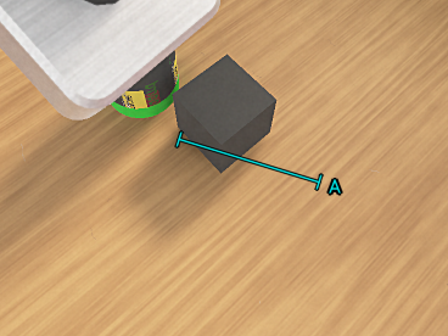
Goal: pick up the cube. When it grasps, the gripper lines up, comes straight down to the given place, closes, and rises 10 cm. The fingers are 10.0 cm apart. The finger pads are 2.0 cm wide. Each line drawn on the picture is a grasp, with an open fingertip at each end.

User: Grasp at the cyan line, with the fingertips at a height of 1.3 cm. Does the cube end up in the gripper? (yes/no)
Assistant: no
